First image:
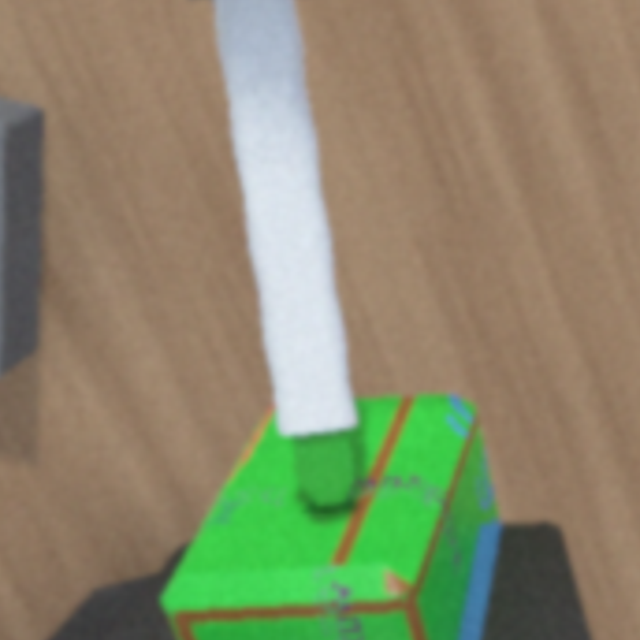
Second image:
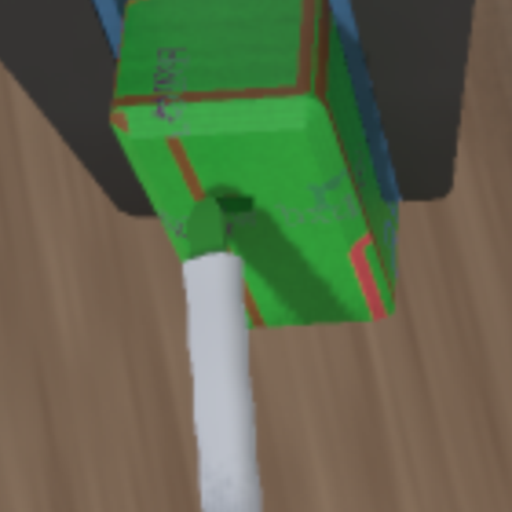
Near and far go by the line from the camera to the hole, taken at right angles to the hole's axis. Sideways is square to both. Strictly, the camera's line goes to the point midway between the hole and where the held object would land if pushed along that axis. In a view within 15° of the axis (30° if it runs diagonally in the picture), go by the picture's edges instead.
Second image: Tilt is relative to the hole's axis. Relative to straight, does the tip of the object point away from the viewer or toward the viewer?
toward

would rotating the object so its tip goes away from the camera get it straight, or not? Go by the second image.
yes

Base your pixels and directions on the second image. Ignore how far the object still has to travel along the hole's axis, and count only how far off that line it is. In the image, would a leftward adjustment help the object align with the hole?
No

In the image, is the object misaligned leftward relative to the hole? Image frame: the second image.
Yes

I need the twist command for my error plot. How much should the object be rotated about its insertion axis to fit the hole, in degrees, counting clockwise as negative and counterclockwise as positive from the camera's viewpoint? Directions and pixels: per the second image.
-24.8°

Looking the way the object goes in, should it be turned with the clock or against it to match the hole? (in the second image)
With it

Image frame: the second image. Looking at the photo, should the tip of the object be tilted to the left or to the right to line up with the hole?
To the right.

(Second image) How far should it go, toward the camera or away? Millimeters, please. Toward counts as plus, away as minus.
-2.3 mm

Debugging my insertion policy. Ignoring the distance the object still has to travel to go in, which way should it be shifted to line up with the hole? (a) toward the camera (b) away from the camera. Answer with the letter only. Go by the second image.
b

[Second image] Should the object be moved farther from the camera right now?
Yes
